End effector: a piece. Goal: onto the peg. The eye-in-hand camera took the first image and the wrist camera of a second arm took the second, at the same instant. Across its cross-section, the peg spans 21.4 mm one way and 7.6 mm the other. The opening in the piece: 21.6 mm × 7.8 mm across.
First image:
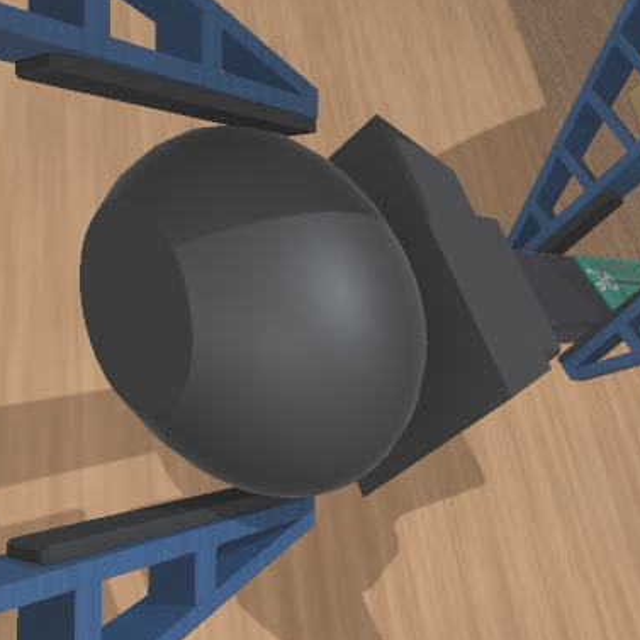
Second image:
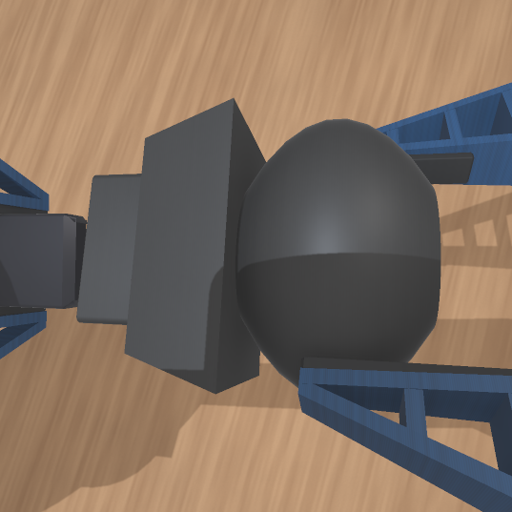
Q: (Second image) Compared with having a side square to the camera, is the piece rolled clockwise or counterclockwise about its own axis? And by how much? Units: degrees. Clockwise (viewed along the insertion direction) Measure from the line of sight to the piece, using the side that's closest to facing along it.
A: clockwise, 10°
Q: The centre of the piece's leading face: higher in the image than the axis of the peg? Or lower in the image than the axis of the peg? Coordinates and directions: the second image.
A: higher
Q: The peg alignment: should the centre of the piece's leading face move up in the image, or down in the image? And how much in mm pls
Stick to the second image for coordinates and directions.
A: down, 1.9 mm
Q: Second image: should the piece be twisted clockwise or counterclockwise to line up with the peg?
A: counterclockwise
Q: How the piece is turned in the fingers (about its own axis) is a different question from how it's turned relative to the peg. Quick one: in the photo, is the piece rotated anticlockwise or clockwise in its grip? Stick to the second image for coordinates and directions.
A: It's rotated anticlockwise in its grip.
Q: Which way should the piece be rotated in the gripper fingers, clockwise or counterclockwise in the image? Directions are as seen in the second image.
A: Clockwise
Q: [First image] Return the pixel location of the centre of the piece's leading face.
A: (497, 305)
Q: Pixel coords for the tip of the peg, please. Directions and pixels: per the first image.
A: (513, 297)
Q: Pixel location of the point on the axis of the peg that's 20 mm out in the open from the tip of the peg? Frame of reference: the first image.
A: (448, 296)
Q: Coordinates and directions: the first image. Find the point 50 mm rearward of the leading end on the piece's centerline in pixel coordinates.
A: (277, 305)
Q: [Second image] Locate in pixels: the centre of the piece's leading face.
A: (106, 253)
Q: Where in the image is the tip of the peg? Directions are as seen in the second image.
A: (80, 261)
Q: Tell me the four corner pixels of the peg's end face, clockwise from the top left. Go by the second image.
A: (73, 217), (88, 220), (87, 302), (72, 304)
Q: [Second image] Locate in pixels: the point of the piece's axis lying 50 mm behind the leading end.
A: (329, 255)
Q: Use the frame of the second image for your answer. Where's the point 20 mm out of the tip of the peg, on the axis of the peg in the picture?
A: (161, 262)
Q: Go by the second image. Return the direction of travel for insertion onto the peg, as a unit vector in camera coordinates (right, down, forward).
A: [-0.98, -0.01, 0.22]
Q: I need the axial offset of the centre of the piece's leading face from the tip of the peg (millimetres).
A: 6.3 mm
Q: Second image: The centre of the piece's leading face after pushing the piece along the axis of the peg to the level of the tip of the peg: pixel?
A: (82, 253)
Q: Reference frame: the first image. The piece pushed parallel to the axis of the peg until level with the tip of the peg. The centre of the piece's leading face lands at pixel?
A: (516, 305)
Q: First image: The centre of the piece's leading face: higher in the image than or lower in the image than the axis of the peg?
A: lower
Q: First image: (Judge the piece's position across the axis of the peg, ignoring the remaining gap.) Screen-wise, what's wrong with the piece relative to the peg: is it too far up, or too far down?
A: It's too far down on the screen.
